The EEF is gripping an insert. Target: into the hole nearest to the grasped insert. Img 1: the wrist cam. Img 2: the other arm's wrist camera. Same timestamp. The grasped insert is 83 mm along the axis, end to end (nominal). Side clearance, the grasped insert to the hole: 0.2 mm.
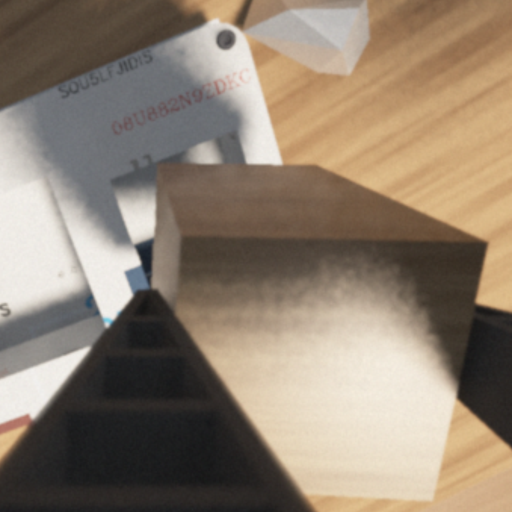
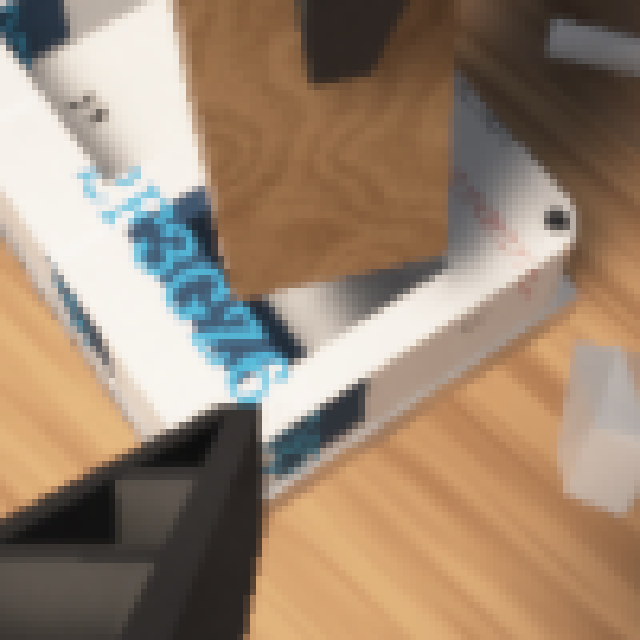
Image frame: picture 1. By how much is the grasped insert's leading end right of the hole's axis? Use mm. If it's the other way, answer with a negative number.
4.0
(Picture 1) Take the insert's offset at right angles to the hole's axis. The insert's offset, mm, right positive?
4.0 mm
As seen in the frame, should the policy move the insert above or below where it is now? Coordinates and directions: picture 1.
Above
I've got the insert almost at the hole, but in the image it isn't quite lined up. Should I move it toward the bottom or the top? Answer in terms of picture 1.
top
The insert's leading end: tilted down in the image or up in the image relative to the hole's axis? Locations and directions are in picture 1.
up
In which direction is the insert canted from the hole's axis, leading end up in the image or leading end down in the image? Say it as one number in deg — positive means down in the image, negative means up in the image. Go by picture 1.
-2
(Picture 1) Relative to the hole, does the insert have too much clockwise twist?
Yes.
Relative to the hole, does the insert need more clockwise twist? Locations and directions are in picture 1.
No.
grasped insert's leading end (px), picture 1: (229, 240)
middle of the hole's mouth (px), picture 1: (193, 217)
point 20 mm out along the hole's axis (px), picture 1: (207, 229)
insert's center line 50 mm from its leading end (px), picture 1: (266, 300)
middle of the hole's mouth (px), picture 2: (315, 244)
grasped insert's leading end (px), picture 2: (315, 191)
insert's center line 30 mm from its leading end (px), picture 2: (307, 90)
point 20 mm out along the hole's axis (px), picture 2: (316, 195)
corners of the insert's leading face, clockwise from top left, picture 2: (193, 133), (391, 91), (446, 254), (233, 302)
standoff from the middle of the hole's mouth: 28.7 mm
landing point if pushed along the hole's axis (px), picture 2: (315, 262)
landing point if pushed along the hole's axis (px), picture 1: (206, 220)
